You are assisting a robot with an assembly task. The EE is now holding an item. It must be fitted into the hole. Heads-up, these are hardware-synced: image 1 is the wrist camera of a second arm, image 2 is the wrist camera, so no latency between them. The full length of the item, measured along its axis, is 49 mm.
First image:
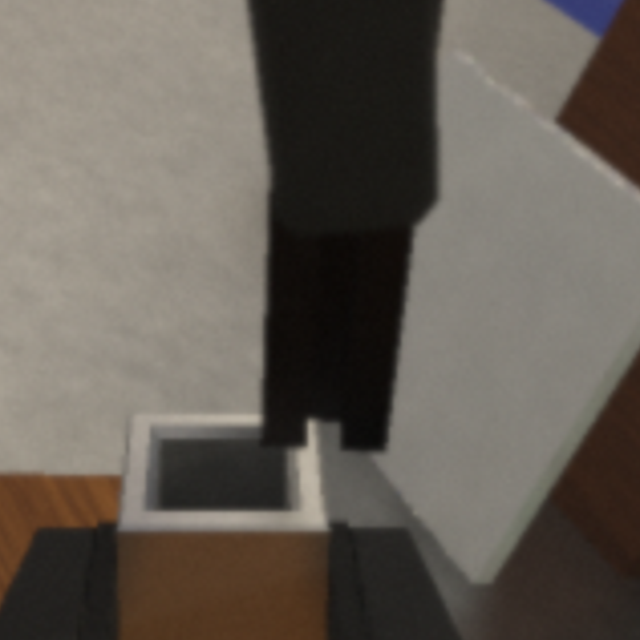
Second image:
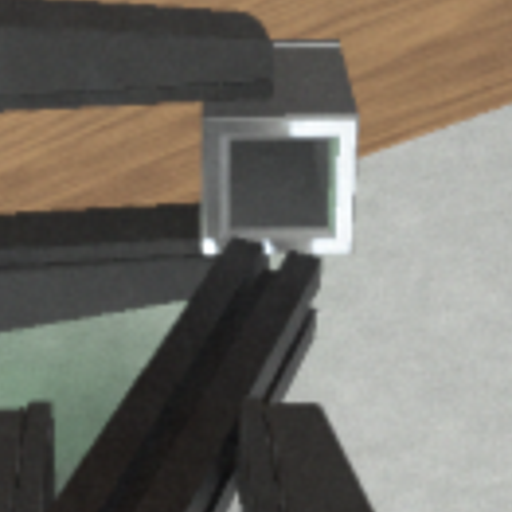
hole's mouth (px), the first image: (222, 466)
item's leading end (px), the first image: (323, 400)
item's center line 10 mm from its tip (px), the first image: (330, 318)
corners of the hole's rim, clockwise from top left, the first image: (159, 430), (285, 430), (291, 505), (154, 505)
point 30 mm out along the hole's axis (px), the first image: (222, 136)
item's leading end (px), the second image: (273, 287)
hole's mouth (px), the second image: (279, 188)
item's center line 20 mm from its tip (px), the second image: (213, 390)
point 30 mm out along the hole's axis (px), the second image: (297, 340)
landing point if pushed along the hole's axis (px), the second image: (270, 254)
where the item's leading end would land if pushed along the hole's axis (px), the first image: (321, 472)
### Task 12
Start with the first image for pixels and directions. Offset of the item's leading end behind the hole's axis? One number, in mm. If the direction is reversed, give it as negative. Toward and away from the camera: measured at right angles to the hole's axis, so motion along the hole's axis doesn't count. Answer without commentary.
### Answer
-0.5
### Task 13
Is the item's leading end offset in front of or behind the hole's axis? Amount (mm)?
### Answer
in front, 0.5 mm
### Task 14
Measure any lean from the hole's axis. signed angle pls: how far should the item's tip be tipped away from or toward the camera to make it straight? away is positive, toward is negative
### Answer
-19°
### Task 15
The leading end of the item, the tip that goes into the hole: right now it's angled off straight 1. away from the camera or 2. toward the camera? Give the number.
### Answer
1
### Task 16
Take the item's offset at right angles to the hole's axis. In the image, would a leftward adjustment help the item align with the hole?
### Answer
Yes
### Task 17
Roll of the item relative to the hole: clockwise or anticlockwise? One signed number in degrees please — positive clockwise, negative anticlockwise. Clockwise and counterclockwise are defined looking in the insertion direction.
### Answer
4
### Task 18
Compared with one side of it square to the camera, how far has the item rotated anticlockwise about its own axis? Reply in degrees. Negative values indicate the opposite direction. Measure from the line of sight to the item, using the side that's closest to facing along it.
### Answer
3
